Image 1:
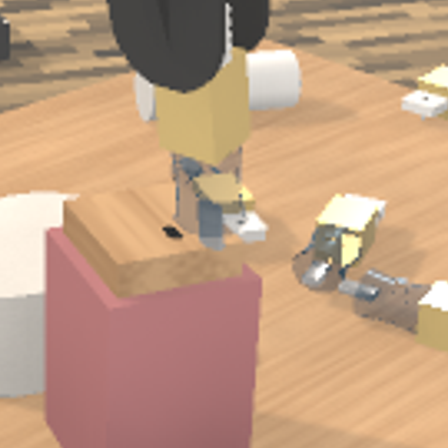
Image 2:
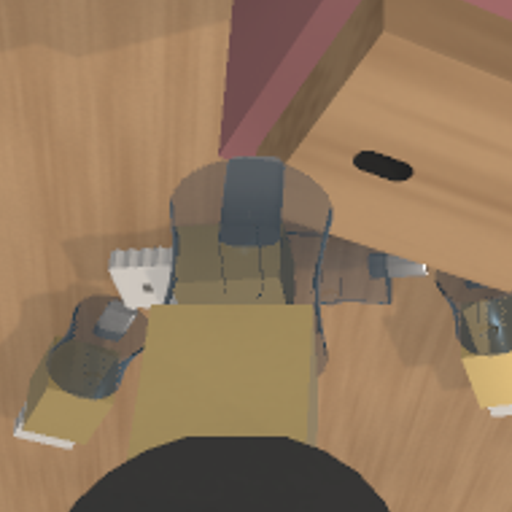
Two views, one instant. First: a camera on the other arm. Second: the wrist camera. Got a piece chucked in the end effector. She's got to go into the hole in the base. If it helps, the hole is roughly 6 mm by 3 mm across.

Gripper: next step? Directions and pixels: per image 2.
Swing the piece's rear end 10° further from the camera, pivoting on its tip. Twist it 28° clockwise, as seen from its rear end. Shift the piece 11.6 mm to the right and 2.0 mm further from the camera. Then push it straight in.
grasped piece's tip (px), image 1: [212, 245]
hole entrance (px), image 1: [172, 232]
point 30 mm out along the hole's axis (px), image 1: [178, 90]
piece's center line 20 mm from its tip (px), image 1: [206, 155]
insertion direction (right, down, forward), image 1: [-0.01, 0.91, 0.42]
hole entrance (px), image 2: [383, 166]
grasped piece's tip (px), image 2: [255, 165]
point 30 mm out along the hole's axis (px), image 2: [379, 453]
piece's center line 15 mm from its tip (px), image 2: [244, 284]
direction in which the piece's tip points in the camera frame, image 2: [0.00, -0.76, 0.66]
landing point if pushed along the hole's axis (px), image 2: [257, 145]
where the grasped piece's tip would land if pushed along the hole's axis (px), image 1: [211, 256]
